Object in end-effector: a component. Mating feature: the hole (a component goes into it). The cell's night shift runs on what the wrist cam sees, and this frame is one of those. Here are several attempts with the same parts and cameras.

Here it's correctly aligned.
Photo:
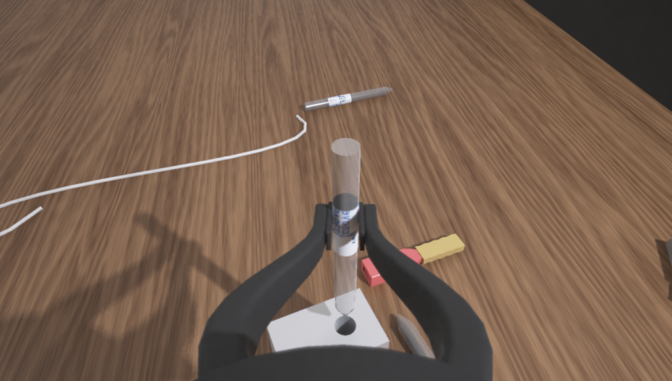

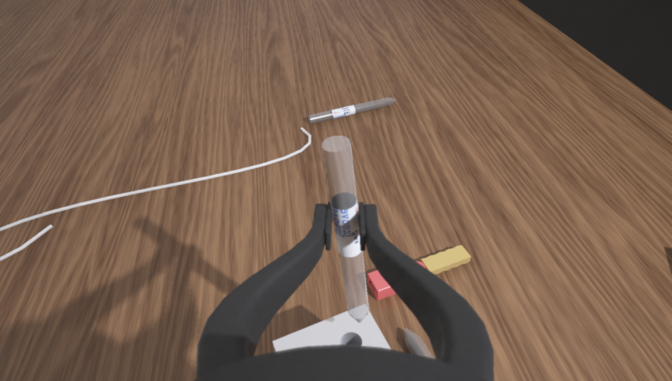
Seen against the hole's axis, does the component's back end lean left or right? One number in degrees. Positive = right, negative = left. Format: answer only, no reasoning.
-4

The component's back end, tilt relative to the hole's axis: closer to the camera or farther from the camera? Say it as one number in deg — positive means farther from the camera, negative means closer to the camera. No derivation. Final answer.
2

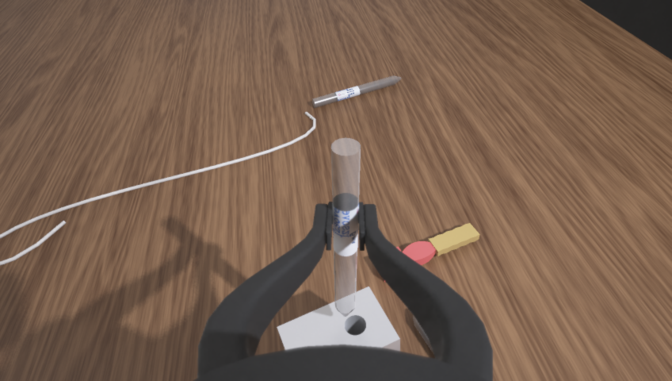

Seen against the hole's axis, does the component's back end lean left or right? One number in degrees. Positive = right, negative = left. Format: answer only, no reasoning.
5

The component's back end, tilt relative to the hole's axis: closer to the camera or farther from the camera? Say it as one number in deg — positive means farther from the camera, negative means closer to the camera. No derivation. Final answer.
1

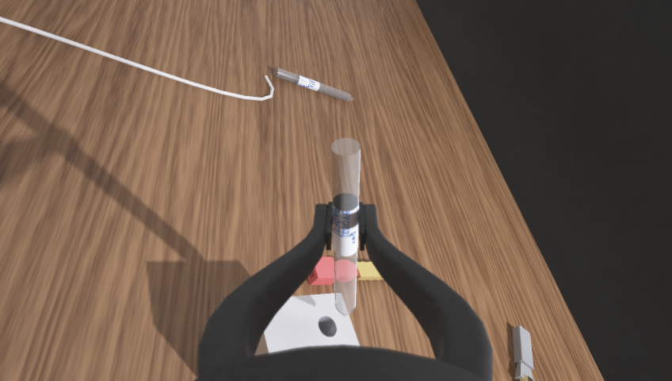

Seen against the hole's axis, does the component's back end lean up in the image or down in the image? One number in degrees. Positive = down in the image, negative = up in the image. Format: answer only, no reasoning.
-25

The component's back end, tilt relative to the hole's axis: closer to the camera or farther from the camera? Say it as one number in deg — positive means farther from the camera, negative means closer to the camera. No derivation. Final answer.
-25

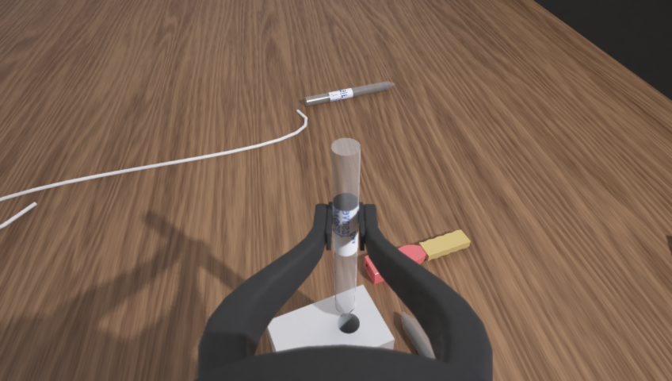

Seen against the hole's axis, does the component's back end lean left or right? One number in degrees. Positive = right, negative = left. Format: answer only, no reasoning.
0

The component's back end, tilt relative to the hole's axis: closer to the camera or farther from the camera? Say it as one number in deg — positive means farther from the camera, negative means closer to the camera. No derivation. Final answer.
0

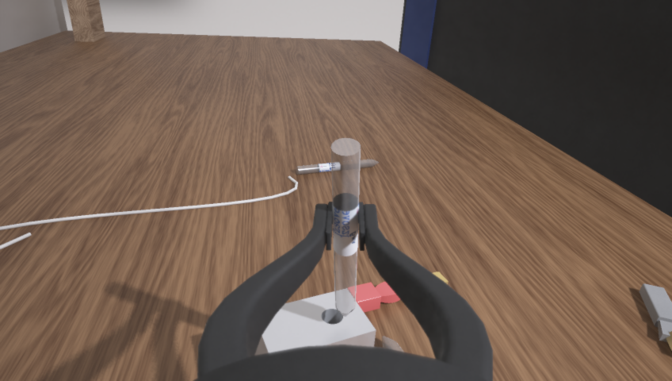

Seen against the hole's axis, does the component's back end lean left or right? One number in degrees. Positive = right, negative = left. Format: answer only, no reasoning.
-3

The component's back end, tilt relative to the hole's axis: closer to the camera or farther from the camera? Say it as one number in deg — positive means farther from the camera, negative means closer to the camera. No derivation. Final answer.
-16

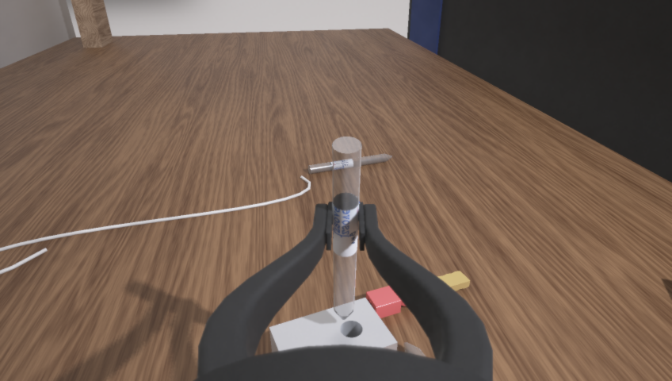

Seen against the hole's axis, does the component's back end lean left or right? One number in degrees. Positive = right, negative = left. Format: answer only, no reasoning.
1

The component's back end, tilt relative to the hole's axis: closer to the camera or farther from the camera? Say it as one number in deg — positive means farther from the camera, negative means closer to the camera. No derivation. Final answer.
-13

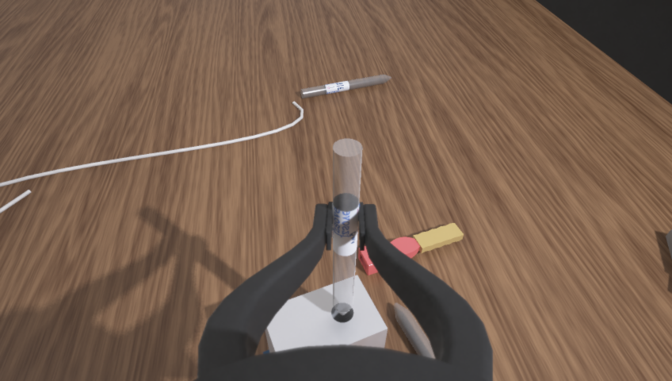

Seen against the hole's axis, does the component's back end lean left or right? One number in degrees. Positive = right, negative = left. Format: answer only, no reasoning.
0

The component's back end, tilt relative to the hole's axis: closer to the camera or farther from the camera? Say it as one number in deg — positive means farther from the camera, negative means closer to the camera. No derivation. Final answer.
0
